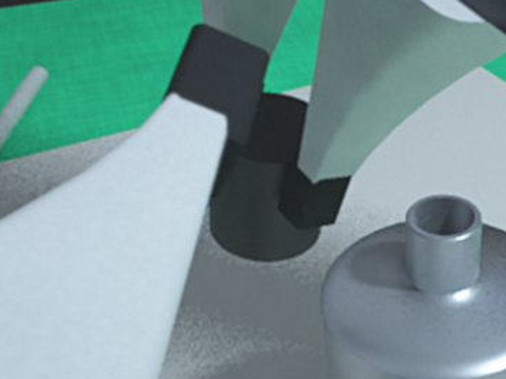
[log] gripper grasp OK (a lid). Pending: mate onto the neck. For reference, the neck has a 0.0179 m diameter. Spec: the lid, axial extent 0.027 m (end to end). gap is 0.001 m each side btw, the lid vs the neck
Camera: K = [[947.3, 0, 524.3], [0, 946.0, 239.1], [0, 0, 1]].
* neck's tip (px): [443, 216]
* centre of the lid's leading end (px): [266, 225]
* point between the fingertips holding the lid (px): [262, 172]
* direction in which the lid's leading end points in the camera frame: [-0.21, 0.73, 0.65]
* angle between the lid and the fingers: 15 deg
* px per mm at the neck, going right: 4.2
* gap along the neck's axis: 0.33 cm
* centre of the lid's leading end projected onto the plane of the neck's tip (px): [267, 236]
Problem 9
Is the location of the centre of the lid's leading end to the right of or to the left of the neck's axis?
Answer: left
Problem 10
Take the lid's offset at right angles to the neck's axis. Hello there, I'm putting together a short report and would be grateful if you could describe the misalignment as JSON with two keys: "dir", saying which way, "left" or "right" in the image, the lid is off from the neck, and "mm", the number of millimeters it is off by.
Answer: {"dir": "left", "mm": 40.2}
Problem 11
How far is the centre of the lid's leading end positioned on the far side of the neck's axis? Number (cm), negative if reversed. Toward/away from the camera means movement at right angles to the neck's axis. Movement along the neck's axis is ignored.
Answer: -0.44
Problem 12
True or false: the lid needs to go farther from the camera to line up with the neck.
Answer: True
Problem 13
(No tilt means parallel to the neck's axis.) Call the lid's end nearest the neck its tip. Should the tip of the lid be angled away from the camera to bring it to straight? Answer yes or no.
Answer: no
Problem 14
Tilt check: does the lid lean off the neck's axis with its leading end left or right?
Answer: left
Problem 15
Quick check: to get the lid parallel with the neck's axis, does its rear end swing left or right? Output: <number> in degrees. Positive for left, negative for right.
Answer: 8
